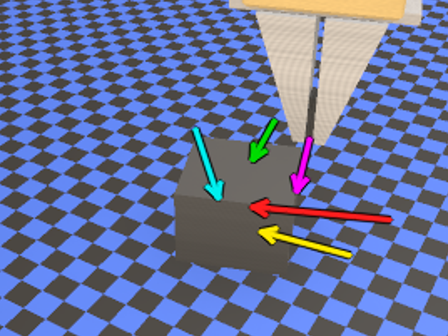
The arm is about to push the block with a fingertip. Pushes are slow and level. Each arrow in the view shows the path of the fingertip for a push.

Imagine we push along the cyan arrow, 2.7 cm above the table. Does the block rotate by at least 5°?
Yes
